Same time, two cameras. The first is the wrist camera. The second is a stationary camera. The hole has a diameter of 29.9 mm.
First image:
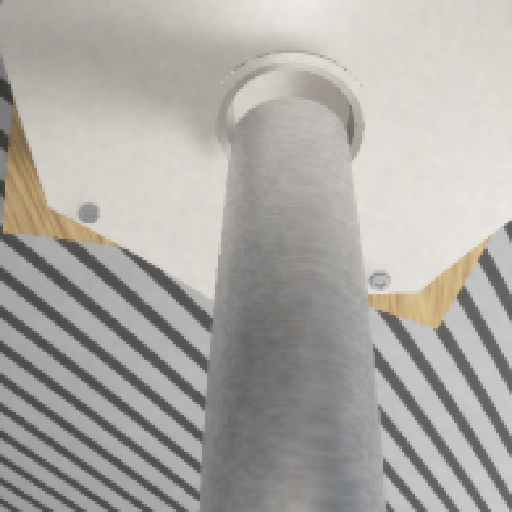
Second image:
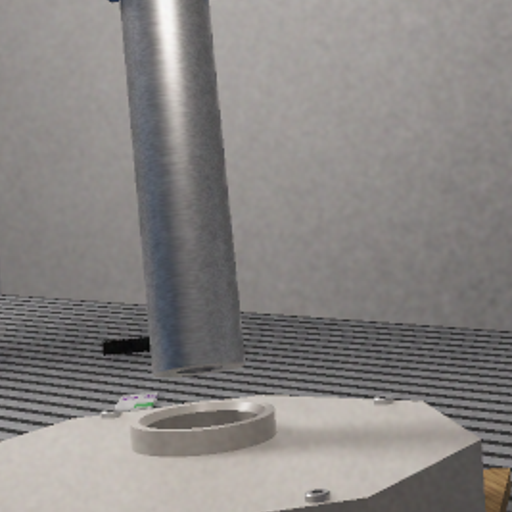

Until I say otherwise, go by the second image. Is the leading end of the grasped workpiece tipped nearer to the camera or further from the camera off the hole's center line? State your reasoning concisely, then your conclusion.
If it were straight, the grasped workpiece would be seen about 80° from end-on
It's seen about 96° from end-on
Its back end leans 96 - 80 = 16° further from the camera, so its leading end points nearer to the camera
Answer: nearer
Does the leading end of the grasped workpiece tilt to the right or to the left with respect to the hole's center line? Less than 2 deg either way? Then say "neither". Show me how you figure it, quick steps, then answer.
Leading end at (199, 370)
50 mm back along its center line: (182, 190)
If it were straight, that would be at (186, 186)
The difference has a component of 4.1 px to the left
At about 3.75 px/mm, that's 4.1 / 3.75 = 1.1 mm
Its back end leans asin(1.1 / 50) = 1° that way, so its leading end points to the right
Answer: neither
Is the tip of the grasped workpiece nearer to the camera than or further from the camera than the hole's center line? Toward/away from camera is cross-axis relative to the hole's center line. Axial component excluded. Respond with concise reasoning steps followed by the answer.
The second image: leading end at (199, 370), hole at (202, 414)
The first image: leading end at (289, 143), hole at (290, 127)
Let g be the gap along the axis, d the offset away from the second image's camera, and s the offset to the right in the second image
s ≈ 0.0 mm
In the second image it looks 12.1 mm out along the axis: 0.98 g + 0.2 d = 12.1
In the first image it looks 3.8 mm out along the axis: 0.23 g + 0.97 d = 3.8
Solving: g = 12.1 mm, d = 1.0 mm
Answer: further
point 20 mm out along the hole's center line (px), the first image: (289, 148)
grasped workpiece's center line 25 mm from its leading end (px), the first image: (290, 206)
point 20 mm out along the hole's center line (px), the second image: (197, 341)
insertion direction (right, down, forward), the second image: [0.06, 1.00, 0.07]
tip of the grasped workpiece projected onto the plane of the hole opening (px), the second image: (202, 414)
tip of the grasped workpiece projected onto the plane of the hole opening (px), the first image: (290, 131)
